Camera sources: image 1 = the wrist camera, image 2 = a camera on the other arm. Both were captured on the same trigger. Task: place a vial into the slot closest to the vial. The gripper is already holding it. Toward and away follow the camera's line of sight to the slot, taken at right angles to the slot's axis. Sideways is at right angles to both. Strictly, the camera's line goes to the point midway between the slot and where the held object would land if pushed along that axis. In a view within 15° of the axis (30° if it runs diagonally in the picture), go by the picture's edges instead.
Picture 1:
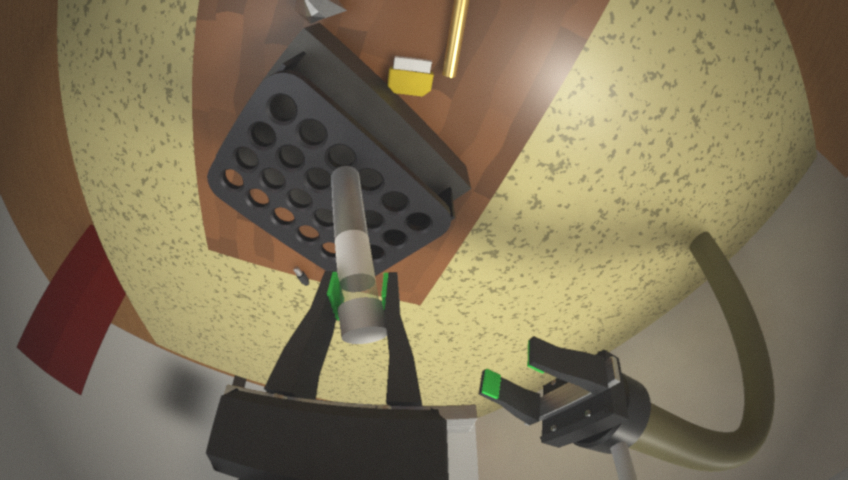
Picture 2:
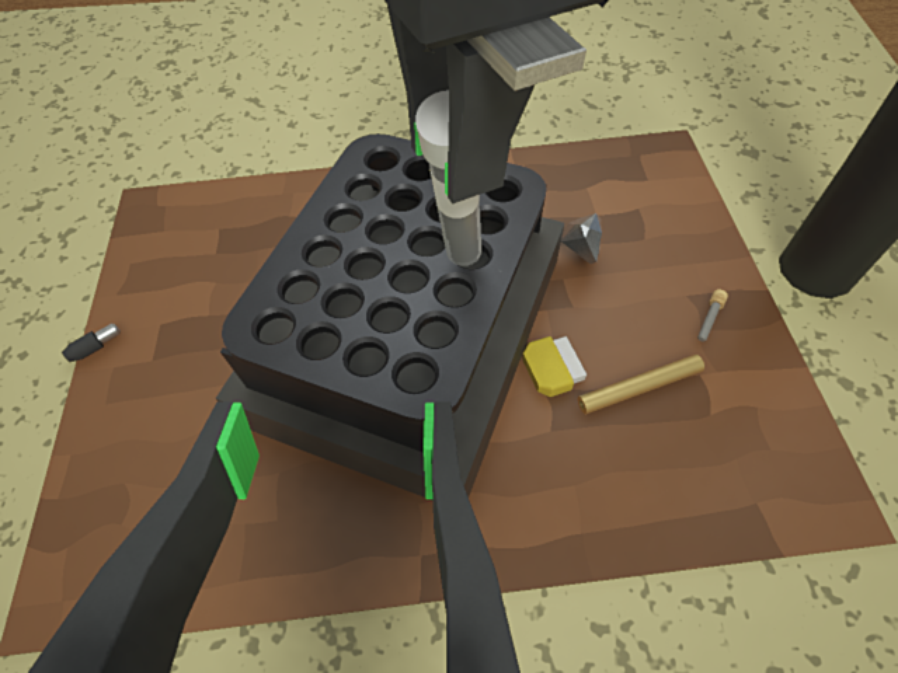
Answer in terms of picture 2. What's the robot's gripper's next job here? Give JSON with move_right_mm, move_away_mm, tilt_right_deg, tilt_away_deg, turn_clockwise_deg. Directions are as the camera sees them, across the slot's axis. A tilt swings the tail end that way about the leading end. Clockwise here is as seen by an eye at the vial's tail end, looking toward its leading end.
{"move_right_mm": 4.3, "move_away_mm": 7.1, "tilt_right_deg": 2, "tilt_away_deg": 16, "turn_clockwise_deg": 0}
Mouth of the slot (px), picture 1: [340, 158]
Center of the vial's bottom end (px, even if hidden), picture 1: [345, 175]
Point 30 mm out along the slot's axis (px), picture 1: [330, 184]
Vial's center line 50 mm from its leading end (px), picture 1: [351, 236]
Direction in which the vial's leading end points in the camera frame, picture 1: [-0.23, -0.78, 0.58]
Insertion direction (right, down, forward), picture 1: [0.00, -0.69, 0.72]
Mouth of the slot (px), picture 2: [472, 253]
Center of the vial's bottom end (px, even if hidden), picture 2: [463, 250]
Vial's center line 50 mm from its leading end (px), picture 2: [458, 202]
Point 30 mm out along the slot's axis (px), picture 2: [471, 213]
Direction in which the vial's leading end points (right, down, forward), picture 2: [0.07, 0.27, 0.96]
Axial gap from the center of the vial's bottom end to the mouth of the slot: 11 mm
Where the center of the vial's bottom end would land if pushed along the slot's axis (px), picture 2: [464, 263]
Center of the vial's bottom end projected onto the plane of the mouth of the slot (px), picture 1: [348, 167]
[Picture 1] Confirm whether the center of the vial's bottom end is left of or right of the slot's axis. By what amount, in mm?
Right, 7 mm
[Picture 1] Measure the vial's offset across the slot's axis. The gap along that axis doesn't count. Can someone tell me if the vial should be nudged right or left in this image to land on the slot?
It should be nudged left.
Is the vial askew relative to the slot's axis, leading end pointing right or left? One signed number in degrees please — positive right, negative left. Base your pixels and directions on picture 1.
-16
